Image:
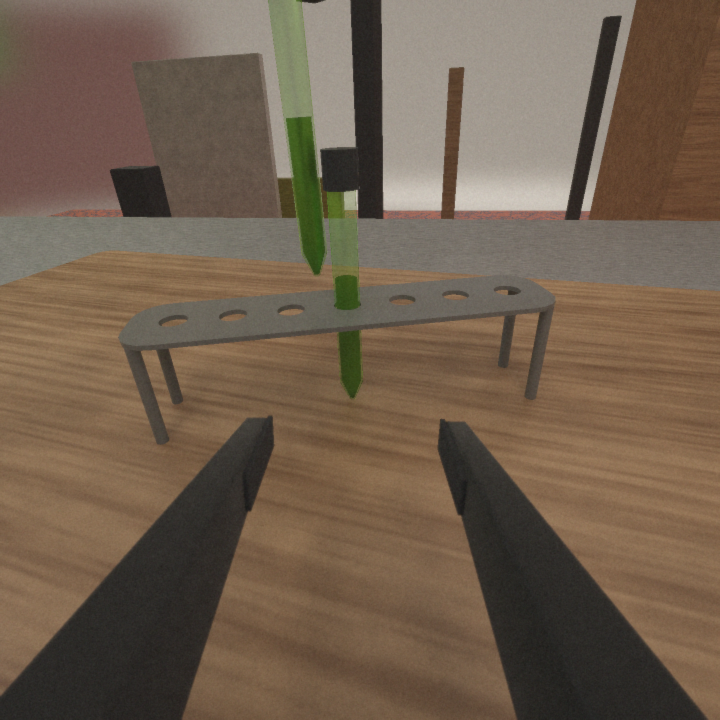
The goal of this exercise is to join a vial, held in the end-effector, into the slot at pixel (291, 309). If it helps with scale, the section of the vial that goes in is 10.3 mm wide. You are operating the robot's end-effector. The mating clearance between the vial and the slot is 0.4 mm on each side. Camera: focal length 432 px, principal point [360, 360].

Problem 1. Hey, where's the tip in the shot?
[317, 275]
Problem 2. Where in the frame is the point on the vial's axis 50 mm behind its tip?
[301, 139]
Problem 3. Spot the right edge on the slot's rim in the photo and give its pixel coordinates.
[304, 308]
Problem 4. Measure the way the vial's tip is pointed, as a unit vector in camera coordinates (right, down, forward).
[0.06, 0.86, 0.51]
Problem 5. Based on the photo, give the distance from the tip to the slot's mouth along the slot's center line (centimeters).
0.99 cm
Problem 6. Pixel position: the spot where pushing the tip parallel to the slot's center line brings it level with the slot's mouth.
[319, 298]
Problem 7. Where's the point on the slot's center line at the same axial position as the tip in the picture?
[288, 286]
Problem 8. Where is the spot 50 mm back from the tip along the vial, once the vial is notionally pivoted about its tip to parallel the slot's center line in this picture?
[305, 139]
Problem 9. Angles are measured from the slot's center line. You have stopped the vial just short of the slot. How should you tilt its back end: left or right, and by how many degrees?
Right, 2°
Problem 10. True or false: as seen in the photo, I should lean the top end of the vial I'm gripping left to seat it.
False
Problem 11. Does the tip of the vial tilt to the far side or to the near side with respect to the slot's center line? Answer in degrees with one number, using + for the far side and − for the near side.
1
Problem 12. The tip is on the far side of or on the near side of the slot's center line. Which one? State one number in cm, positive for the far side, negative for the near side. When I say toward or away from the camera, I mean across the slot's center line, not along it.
1.02
